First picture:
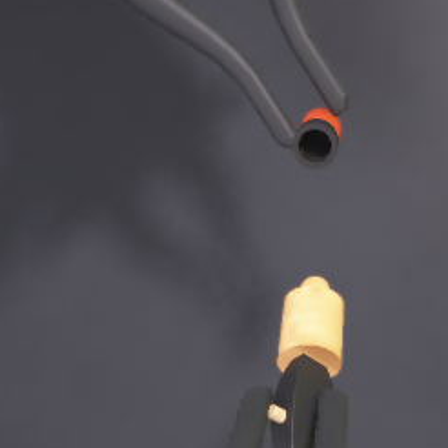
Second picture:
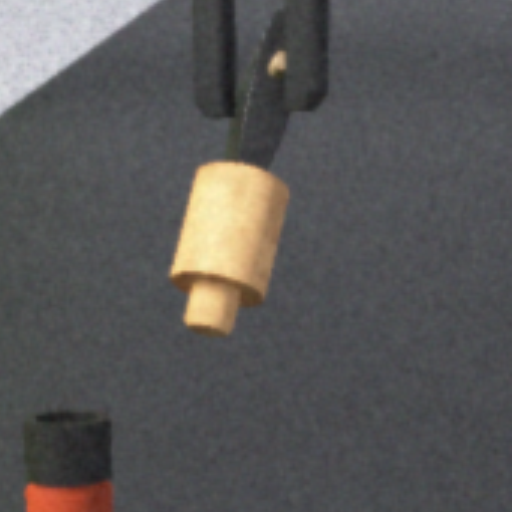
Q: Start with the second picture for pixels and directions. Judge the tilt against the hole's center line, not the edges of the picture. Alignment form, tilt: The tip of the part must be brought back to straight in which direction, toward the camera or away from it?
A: The tip must be brought back 21.1° away from the camera.
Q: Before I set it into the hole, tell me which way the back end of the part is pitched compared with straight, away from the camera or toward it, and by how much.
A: Away from the camera by 21.1°
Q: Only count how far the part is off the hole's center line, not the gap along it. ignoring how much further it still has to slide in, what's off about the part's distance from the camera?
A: it's too far
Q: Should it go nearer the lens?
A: Yes
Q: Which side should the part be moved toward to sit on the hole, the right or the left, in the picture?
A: left
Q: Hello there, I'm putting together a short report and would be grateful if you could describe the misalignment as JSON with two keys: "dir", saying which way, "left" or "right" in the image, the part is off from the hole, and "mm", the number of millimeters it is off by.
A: {"dir": "right", "mm": 16.7}
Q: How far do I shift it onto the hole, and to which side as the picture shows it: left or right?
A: 16.7 mm to the left
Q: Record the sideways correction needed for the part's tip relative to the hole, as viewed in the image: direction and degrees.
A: Right, 15.3°
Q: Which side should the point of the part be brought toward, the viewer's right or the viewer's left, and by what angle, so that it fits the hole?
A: The viewer's right, 15.3°
